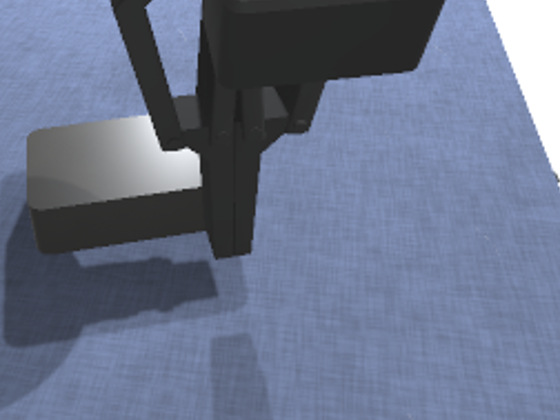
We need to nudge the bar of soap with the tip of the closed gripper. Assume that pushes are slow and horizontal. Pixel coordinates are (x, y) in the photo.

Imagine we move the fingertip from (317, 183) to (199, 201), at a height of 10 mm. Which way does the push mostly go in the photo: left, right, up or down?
left

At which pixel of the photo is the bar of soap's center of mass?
(129, 176)

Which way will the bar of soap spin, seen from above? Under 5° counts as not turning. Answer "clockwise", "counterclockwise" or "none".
clockwise
